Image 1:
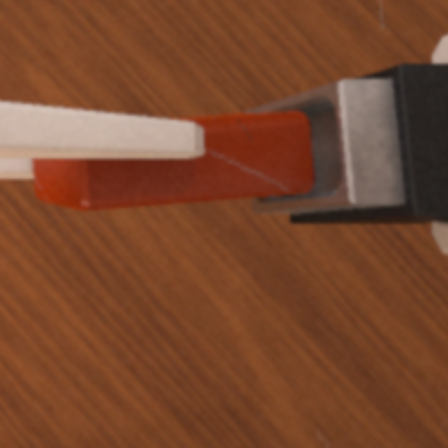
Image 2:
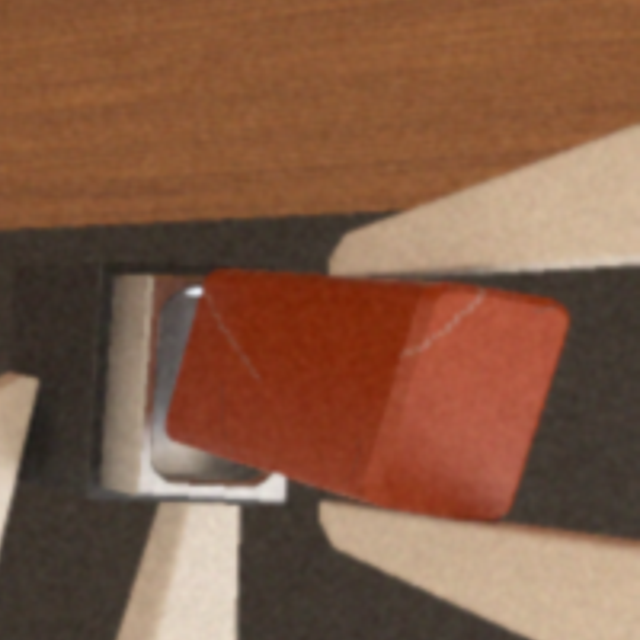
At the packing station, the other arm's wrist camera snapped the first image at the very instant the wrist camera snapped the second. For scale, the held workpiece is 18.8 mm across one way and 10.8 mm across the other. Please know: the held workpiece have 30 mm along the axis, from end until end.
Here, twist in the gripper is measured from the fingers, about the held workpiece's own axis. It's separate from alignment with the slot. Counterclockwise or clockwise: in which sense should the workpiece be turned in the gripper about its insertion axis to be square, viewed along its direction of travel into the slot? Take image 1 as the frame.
Counterclockwise
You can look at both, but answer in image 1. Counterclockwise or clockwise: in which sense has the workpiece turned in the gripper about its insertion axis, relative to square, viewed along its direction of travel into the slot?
Clockwise
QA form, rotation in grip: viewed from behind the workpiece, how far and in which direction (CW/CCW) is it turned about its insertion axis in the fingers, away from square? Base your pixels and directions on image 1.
9° CW
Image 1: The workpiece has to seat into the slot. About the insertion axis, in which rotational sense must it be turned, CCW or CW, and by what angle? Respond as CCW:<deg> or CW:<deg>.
CCW:8
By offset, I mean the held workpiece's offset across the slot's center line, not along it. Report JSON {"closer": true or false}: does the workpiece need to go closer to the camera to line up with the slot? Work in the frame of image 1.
{"closer": true}
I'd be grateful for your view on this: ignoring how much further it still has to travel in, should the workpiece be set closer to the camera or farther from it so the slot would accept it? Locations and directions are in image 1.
closer
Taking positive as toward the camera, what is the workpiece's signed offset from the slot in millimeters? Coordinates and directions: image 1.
-2.9 mm
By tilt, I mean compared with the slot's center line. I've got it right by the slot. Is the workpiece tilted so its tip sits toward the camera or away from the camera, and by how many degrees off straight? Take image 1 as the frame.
Tip away from the camera, 4°
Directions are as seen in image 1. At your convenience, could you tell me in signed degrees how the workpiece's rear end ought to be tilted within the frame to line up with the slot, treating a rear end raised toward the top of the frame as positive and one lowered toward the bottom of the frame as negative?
+4°
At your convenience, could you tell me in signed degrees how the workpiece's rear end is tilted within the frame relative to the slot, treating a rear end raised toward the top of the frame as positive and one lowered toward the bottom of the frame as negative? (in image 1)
-4°
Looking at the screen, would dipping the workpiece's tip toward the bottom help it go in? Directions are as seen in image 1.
Yes
